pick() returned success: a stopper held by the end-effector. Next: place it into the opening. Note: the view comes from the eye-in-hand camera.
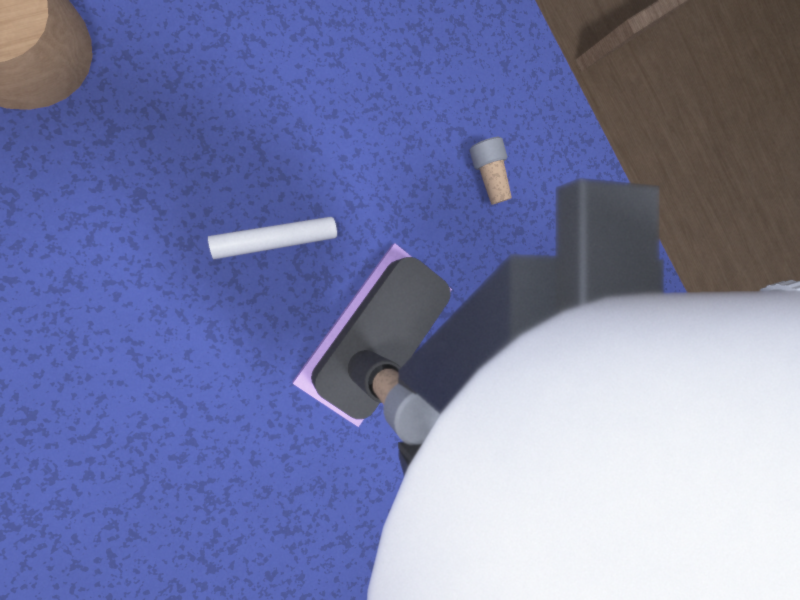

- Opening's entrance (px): (385, 382)
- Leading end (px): (387, 383)
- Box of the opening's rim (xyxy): [368, 363, 403, 400]
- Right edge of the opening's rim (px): (403, 381)
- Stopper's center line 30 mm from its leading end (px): (419, 415)
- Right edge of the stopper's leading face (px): (400, 382)
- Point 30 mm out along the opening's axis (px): (410, 399)
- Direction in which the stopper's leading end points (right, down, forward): [-0.37, -0.16, 0.91]
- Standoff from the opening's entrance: 2.5 mm
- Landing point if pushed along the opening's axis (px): (385, 382)
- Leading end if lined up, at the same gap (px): (387, 383)
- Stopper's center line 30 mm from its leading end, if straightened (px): (412, 400)
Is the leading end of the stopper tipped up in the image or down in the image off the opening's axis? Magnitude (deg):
Up, 9°
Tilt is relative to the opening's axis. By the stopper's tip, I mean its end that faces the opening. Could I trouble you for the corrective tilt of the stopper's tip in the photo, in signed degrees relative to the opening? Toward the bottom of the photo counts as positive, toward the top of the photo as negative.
+9°
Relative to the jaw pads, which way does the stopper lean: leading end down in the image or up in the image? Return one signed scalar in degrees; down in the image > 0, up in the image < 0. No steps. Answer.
-9
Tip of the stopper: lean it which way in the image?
Right
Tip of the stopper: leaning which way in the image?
Left
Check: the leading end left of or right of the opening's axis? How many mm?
Left, 0.2 mm
